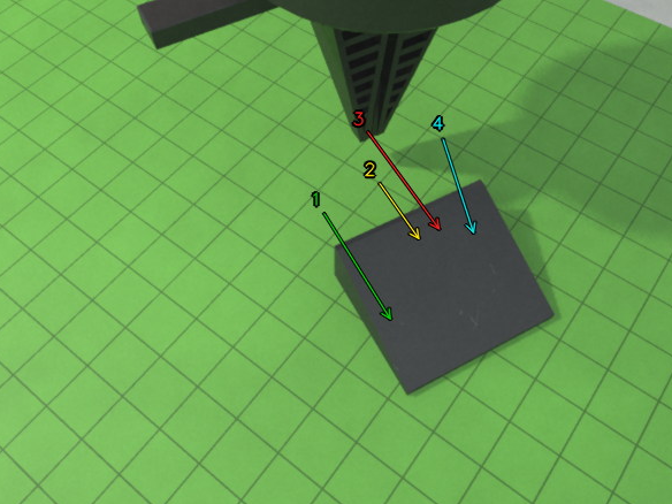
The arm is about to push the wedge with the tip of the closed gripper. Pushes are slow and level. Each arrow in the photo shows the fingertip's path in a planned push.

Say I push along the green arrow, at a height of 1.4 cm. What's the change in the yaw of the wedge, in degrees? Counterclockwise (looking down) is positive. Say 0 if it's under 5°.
41
